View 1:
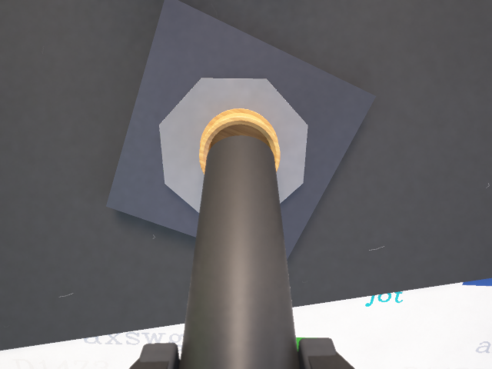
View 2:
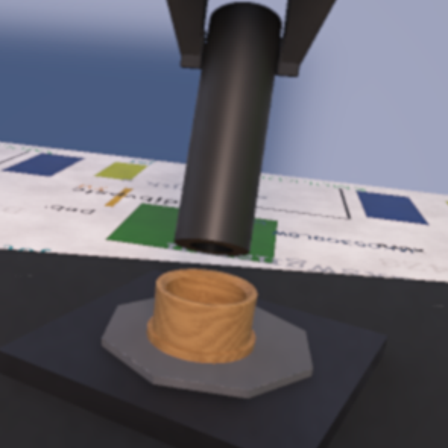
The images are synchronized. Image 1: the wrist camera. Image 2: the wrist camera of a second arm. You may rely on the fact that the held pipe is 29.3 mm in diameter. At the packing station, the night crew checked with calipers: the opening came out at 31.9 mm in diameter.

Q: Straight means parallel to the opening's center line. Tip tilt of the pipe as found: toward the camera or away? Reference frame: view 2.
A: As found, the tip is tilted 28° toward the camera.
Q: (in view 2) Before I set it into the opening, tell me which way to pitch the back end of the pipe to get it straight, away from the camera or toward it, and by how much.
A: Toward the camera by 28°
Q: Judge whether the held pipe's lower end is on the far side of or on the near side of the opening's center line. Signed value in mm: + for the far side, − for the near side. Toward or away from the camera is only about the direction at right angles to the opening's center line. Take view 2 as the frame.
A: -1.8
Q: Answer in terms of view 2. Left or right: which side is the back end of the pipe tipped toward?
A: Right
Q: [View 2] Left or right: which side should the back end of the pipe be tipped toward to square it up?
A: Left
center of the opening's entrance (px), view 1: (239, 157)
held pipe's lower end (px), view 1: (240, 162)
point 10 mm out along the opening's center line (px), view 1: (240, 163)
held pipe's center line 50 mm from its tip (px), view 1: (240, 274)
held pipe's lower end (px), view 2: (211, 247)
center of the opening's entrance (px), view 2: (206, 286)
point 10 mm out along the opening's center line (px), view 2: (209, 262)
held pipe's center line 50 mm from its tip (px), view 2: (230, 124)
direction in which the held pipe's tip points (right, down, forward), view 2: [-0.16, 0.98, -0.13]
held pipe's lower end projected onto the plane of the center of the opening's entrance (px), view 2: (206, 287)
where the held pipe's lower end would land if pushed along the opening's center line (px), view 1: (240, 154)
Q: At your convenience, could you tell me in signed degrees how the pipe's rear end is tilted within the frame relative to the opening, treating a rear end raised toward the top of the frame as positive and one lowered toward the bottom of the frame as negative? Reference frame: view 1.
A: -28°
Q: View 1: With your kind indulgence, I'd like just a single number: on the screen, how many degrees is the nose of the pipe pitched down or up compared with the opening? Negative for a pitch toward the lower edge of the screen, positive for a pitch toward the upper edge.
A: +28°
